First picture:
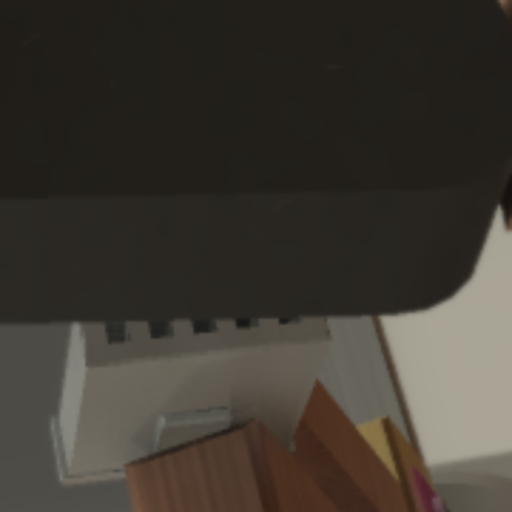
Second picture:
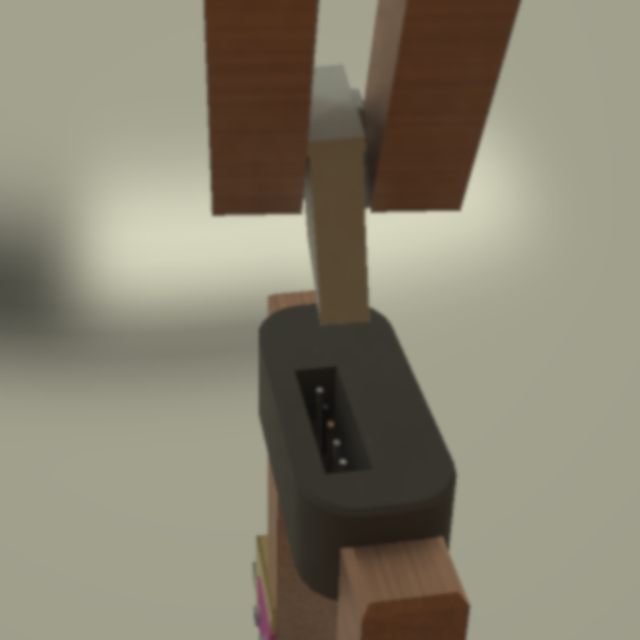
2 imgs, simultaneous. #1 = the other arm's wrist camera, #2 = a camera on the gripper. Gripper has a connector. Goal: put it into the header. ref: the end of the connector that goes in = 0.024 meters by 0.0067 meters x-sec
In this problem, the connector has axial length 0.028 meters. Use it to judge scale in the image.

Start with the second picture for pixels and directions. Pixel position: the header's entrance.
(331, 416)

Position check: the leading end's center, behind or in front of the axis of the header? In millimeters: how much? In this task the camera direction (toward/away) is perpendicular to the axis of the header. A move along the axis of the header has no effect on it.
In front, 0.1 mm

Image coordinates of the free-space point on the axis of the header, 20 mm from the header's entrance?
(334, 310)

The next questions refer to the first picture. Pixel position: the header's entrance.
(226, 162)

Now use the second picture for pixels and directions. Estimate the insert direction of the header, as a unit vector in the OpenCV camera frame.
[0.01, 0.89, 0.46]

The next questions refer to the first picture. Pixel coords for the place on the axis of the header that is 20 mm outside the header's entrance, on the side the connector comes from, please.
(206, 289)

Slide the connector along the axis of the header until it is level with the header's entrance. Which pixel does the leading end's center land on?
(227, 162)

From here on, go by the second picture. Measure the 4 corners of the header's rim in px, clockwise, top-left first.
(294, 370), (336, 365), (373, 469), (325, 474)

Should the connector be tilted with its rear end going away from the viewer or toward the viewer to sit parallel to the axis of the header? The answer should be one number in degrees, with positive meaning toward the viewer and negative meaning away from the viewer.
+1

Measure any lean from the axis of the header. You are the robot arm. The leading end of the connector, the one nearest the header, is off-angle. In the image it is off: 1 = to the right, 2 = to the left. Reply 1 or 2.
1

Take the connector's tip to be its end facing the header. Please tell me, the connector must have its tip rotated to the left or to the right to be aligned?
To the left.

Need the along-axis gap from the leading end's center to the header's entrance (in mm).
25.8 mm

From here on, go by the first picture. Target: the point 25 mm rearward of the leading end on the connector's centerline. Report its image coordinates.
(174, 429)

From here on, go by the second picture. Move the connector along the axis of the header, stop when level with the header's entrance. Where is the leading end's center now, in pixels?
(331, 417)

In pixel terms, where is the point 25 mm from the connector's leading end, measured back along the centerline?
(327, 120)

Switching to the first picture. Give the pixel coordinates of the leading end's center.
(203, 322)

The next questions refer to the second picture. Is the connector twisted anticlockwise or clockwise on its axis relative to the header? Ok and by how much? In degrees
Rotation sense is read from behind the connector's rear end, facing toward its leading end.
Clockwise, 7 degrees

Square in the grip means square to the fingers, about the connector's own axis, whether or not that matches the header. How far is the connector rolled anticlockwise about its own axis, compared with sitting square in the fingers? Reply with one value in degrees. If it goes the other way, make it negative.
0

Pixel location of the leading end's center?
(336, 278)

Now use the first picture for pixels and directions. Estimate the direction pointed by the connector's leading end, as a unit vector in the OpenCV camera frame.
[0.03, -0.54, -0.84]
